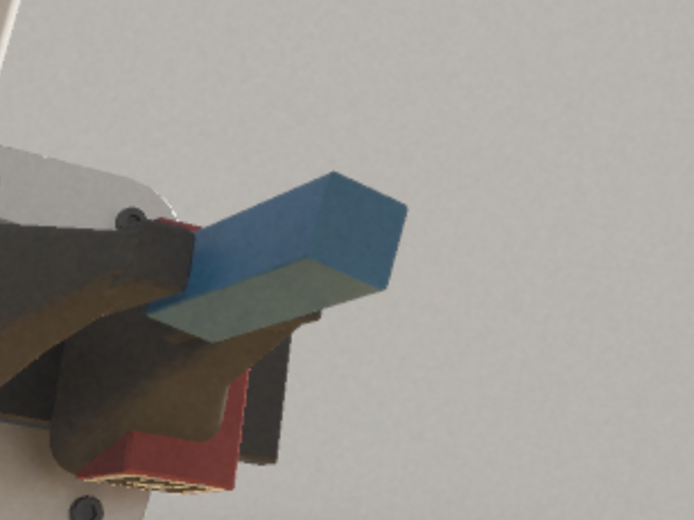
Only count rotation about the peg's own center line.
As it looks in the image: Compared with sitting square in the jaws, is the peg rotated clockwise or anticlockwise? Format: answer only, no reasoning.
Clockwise
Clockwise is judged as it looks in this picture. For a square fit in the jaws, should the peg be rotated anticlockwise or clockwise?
Anticlockwise
